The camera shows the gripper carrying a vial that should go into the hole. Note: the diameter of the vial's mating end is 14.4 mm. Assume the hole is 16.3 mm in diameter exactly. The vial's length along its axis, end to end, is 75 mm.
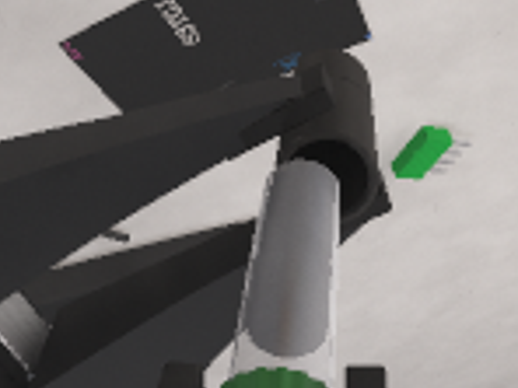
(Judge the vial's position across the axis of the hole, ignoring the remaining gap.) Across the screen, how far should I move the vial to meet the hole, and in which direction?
4.4 mm to the right
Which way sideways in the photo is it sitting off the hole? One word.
left
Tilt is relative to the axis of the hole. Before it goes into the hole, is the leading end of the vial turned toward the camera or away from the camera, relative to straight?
toward
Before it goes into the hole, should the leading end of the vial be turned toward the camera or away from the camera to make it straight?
away
